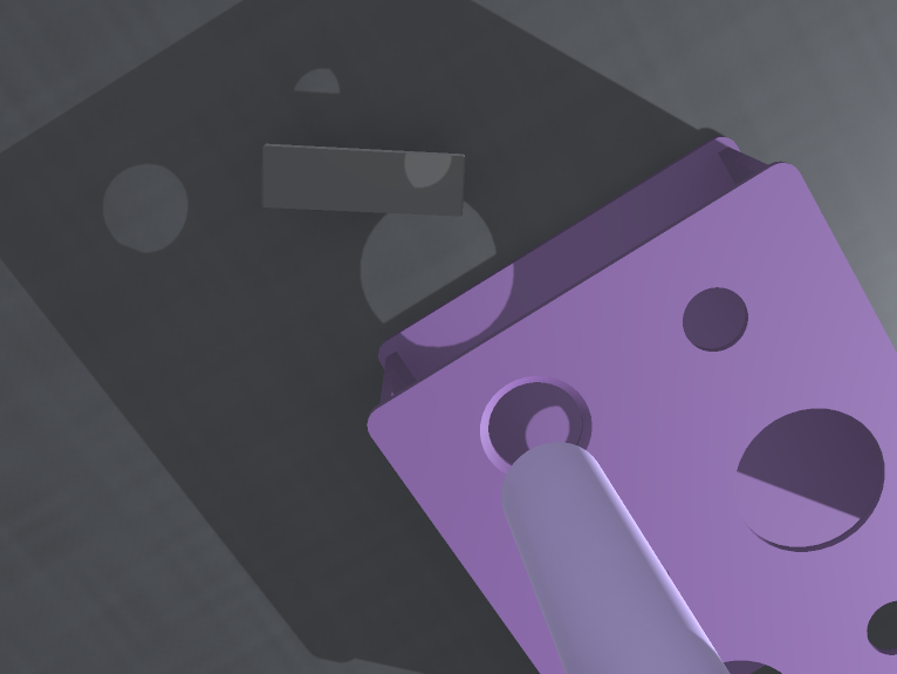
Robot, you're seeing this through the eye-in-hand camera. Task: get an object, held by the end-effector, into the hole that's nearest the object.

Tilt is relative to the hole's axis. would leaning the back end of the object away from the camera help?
no
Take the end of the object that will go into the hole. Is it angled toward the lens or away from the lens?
Toward the lens
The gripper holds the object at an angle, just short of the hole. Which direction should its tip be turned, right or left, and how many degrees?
Right, 6.2 degrees
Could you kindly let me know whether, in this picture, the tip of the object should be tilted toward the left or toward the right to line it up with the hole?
The tip should be tilted toward the right.
